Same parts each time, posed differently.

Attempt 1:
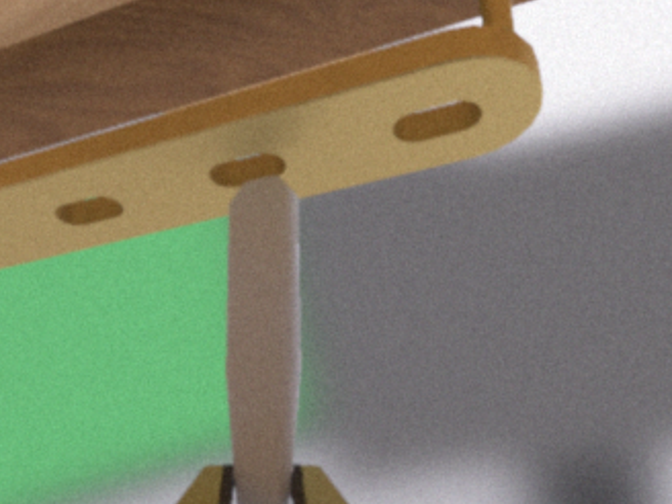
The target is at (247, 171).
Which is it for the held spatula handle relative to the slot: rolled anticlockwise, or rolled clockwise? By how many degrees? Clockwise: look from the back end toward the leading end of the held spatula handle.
anticlockwise, 1°

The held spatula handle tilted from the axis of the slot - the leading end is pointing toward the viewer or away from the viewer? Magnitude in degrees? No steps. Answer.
0°

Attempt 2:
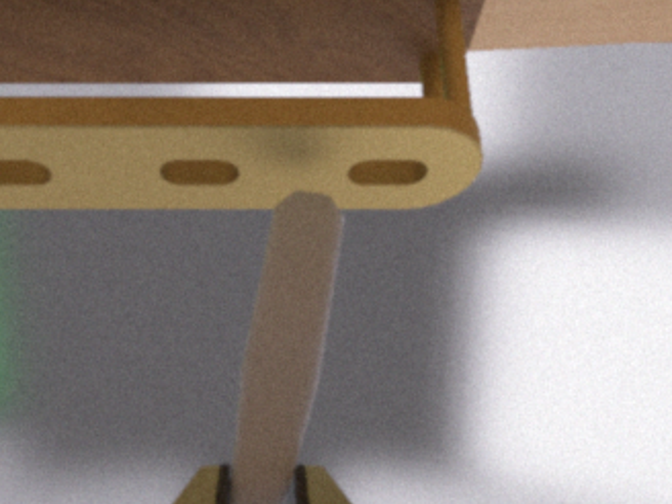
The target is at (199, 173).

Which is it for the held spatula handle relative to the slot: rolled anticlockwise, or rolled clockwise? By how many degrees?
0°

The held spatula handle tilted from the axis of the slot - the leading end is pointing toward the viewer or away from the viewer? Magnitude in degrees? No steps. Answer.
away, 4°

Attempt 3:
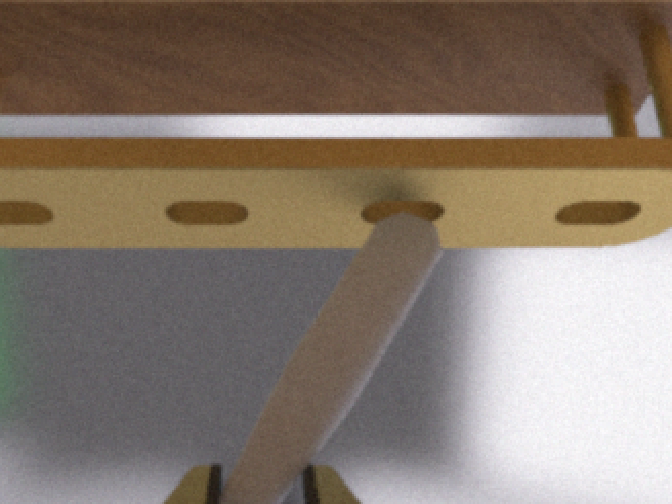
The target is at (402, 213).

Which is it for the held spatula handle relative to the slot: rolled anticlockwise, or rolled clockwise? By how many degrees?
anticlockwise, 8°

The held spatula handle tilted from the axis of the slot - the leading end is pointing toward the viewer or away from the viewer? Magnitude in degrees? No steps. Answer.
away, 9°

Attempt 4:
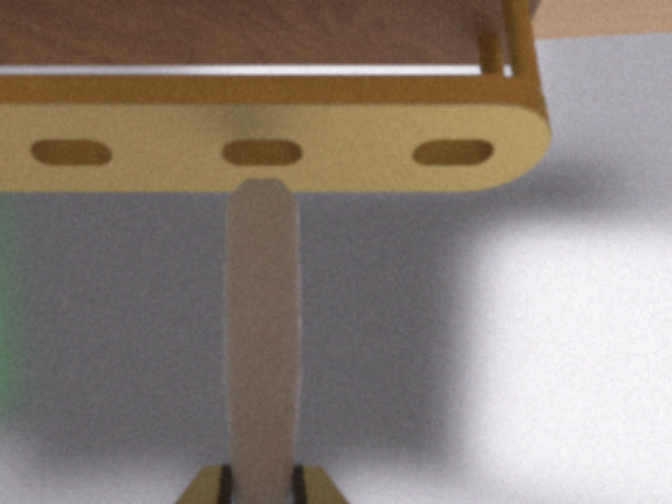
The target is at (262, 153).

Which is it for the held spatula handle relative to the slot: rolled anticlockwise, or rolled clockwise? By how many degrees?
0°

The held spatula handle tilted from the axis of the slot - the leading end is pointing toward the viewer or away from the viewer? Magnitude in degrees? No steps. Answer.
0°

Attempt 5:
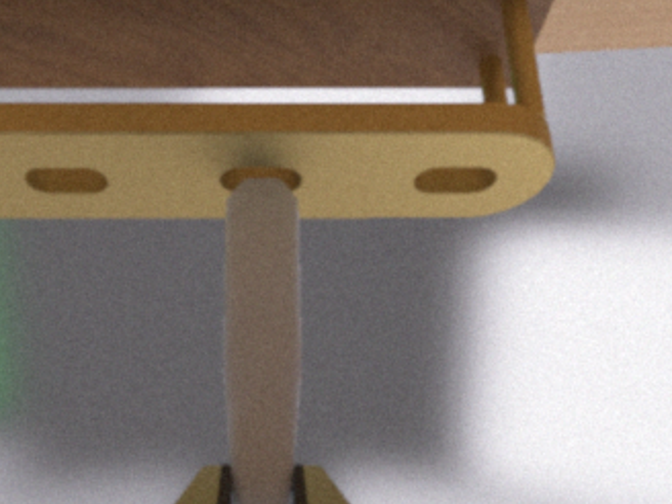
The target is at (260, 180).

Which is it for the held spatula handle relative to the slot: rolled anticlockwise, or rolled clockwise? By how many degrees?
0°

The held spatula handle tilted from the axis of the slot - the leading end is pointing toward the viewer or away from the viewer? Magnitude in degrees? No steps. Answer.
0°

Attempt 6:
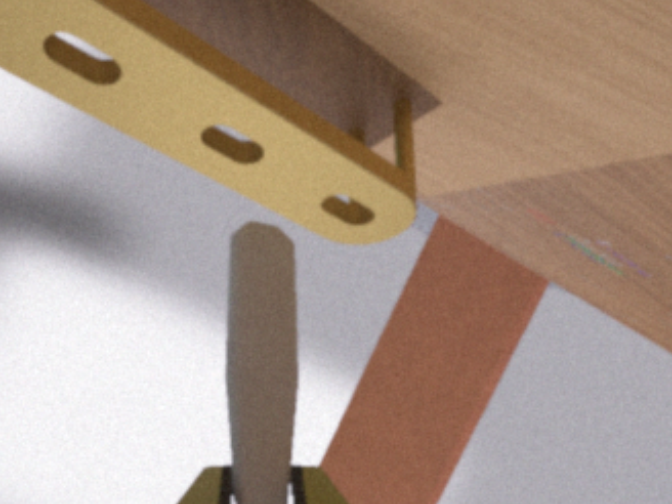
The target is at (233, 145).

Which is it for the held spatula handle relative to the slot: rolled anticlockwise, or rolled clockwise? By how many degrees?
anticlockwise, 25°

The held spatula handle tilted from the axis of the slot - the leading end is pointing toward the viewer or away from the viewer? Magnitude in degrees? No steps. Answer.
away, 14°

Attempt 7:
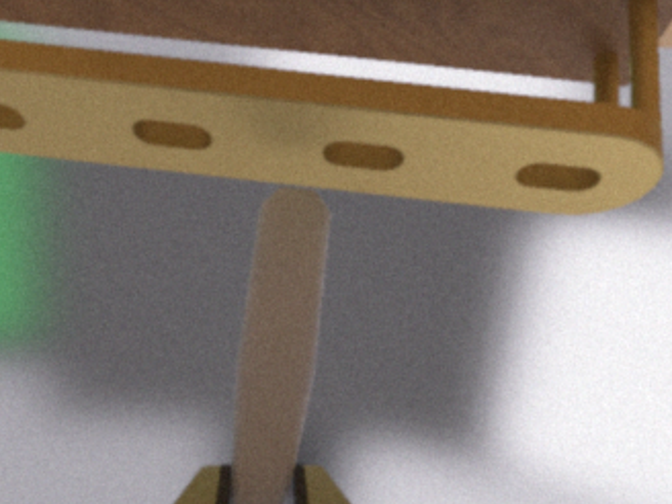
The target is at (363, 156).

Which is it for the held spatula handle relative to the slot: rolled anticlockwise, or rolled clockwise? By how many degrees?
0°

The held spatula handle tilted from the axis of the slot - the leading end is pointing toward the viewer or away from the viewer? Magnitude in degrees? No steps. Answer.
away, 6°

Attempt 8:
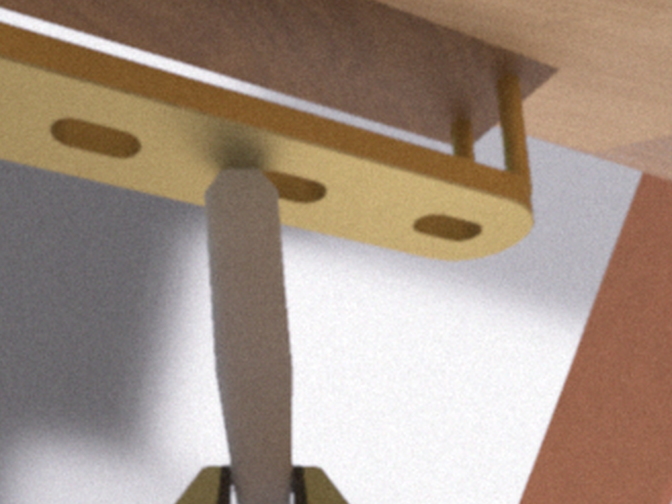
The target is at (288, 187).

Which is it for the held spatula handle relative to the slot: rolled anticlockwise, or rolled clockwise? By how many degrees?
anticlockwise, 18°

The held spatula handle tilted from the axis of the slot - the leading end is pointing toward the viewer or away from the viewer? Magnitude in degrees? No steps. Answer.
toward, 3°
